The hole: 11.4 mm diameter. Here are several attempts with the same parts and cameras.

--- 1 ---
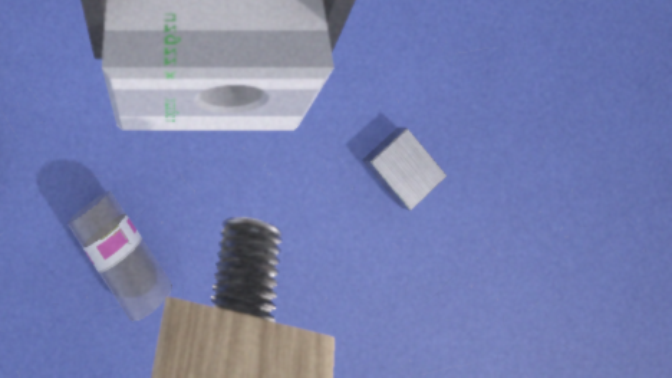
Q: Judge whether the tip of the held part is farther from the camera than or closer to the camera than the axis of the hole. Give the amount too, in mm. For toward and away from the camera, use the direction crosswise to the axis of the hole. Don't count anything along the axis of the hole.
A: Farther, 5 mm

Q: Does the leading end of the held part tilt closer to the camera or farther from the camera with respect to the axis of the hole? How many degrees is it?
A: Farther, 6.9 degrees

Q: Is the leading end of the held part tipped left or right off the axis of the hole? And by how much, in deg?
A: Right, 11.5 degrees

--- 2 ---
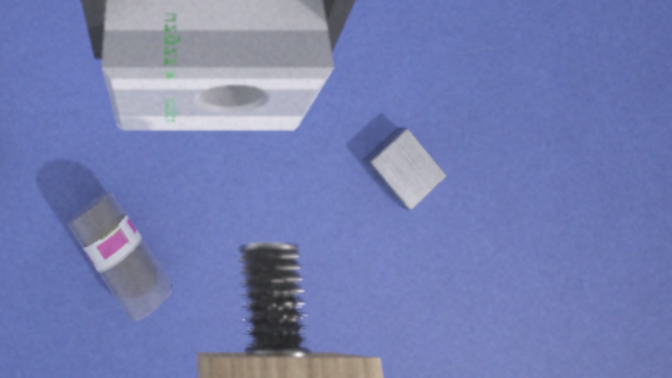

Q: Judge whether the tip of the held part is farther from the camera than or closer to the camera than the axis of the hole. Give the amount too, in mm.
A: Farther, 3 mm

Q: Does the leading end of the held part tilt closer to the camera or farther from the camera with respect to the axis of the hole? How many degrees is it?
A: 0.0 degrees

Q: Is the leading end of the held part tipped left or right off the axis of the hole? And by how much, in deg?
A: 0.0 degrees

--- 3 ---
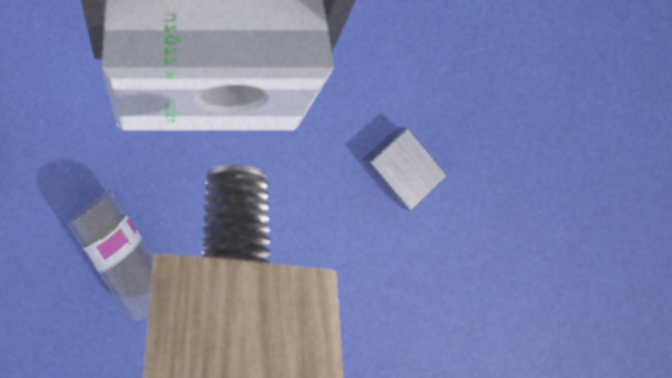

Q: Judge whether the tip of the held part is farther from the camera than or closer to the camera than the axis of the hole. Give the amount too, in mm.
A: Closer, 5 mm

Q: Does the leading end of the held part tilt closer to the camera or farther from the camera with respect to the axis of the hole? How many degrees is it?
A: Farther, 5.0 degrees

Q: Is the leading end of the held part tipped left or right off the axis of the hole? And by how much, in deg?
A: Right, 4.4 degrees

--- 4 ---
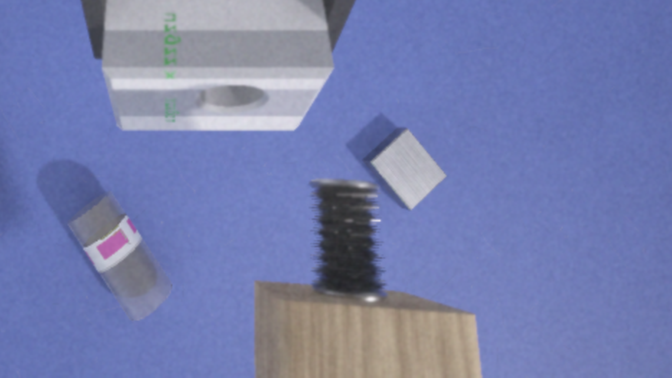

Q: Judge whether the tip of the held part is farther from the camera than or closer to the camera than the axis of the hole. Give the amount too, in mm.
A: Closer, 7 mm

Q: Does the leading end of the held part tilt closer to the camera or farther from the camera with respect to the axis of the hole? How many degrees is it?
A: Closer, 8.7 degrees

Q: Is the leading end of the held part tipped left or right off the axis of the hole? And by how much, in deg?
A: Right, 5.7 degrees

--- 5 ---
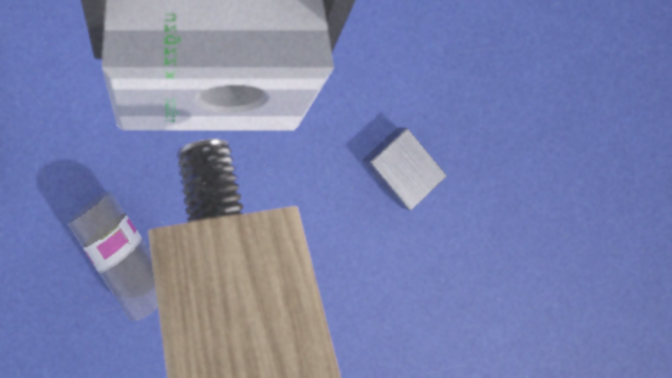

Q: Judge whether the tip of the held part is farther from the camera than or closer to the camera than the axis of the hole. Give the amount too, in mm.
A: Farther, 5 mm

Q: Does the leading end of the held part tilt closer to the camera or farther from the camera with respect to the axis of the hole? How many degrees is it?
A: Farther, 2.0 degrees

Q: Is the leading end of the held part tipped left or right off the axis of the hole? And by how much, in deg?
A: Left, 8.7 degrees

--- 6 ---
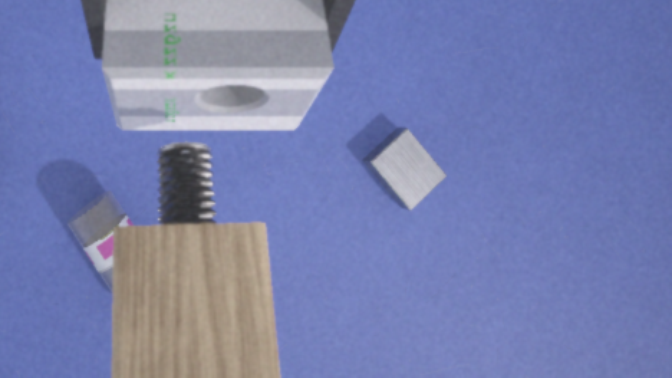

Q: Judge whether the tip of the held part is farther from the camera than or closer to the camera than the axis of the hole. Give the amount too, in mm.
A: Farther, 5 mm

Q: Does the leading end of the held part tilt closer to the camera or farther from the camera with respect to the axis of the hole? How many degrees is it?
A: Farther, 0.2 degrees

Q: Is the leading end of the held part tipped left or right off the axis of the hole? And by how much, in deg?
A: Left, 1.6 degrees

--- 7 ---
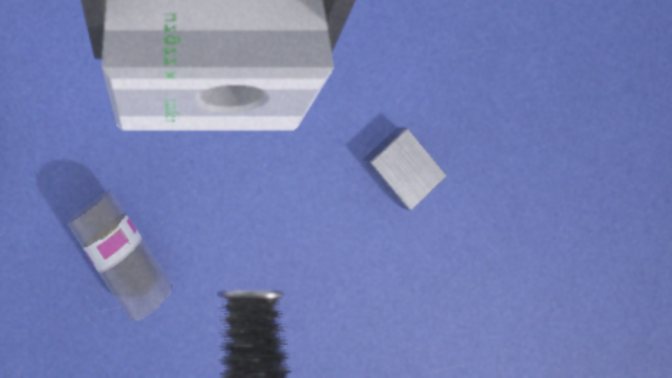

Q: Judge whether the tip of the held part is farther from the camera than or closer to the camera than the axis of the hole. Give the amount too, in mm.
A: Closer, 2 mm

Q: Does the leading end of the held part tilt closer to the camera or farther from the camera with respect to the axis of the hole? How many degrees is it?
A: Closer, 2.2 degrees

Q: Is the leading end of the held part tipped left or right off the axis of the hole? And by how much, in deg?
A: Right, 0.3 degrees

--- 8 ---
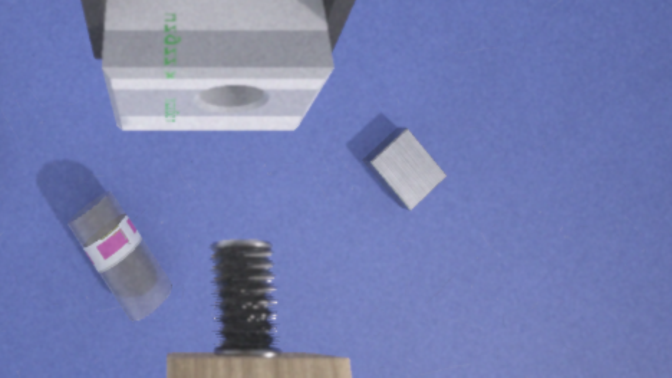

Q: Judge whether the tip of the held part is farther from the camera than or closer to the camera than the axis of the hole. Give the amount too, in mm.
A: 0 mm

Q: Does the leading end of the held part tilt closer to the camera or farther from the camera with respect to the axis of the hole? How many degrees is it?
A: 0.0 degrees

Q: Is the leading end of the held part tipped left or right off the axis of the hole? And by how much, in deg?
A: 0.0 degrees
